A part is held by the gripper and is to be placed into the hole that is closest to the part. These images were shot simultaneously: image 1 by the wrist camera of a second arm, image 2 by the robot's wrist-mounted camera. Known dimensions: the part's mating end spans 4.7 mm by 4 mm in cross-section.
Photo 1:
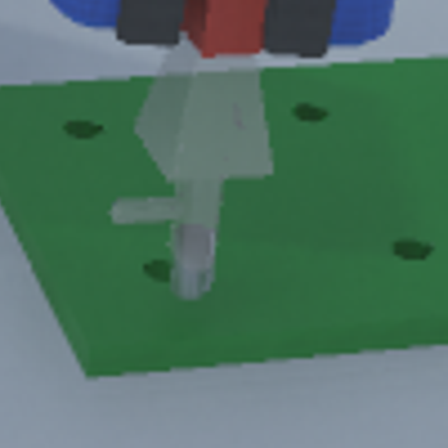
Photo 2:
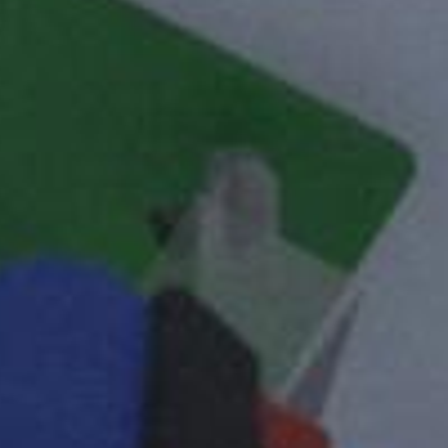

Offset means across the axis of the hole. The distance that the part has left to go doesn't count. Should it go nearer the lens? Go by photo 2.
No
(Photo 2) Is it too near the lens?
Yes
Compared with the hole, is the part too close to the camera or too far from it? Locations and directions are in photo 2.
Too close
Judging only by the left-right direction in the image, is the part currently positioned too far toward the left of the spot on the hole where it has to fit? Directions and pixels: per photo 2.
No
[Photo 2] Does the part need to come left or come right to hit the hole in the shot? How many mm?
Left, 4.1 mm
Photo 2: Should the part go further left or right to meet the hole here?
left
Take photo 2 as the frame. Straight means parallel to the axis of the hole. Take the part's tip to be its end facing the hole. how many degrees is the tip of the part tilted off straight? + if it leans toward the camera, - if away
+2.5°
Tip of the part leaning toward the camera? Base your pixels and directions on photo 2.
Yes
